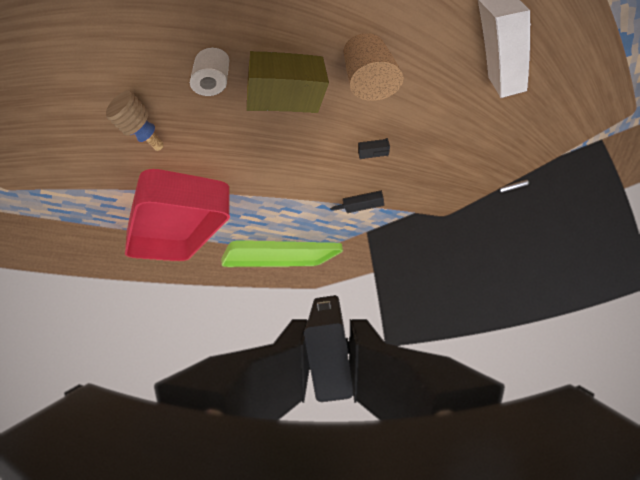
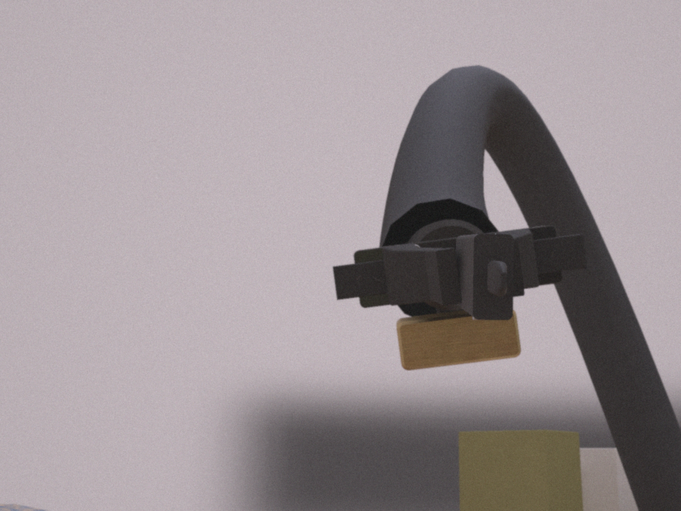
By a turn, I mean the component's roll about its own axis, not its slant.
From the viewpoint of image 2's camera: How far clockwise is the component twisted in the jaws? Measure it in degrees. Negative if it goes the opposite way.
8.2
